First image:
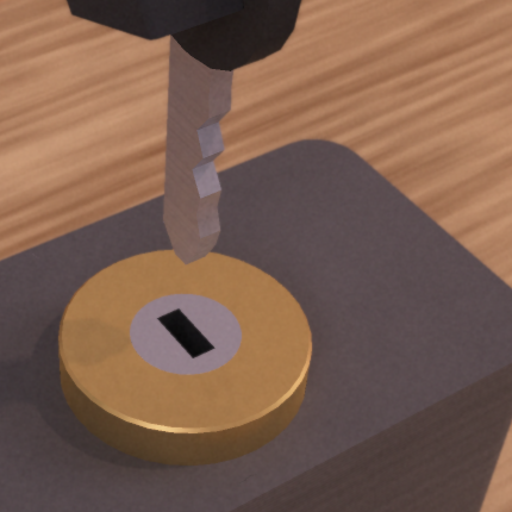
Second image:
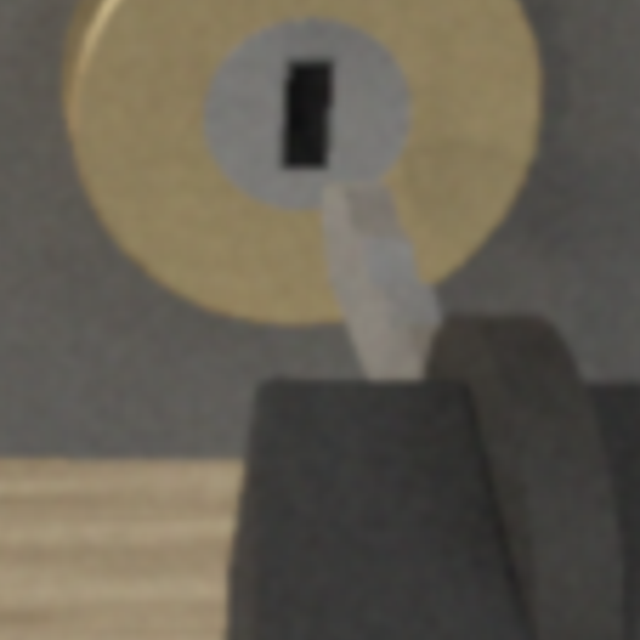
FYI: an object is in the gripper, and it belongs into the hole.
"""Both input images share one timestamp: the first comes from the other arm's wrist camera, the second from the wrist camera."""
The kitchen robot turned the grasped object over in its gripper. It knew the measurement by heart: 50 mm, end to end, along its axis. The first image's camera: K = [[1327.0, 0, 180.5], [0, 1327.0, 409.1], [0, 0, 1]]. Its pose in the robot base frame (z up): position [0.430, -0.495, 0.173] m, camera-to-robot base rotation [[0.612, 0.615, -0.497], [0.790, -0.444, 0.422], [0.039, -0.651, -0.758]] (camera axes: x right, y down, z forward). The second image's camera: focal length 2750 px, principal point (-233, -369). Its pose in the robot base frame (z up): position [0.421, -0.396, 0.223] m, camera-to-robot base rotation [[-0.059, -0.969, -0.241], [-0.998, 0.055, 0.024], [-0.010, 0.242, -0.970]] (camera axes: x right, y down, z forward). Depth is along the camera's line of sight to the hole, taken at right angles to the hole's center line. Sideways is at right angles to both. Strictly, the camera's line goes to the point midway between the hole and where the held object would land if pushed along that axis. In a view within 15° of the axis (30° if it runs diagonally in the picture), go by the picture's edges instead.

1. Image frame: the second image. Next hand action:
It's lined up and straight, so slide it straight in.
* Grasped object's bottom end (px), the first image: (190, 254)
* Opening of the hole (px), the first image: (185, 333)
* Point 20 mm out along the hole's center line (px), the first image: (193, 202)
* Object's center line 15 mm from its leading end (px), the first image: (196, 146)
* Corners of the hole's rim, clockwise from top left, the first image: (156, 318), (178, 308), (215, 348), (192, 358)
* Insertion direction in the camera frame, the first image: [-0.04, 0.65, 0.76]
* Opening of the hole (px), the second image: (307, 114)
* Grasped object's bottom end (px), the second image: (345, 201)
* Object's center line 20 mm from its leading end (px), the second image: (420, 371)
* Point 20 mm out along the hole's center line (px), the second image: (371, 260)
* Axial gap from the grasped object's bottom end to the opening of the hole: 12.5 mm
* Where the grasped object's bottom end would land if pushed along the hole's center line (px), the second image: (307, 114)
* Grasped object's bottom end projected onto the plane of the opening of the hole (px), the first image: (185, 333)
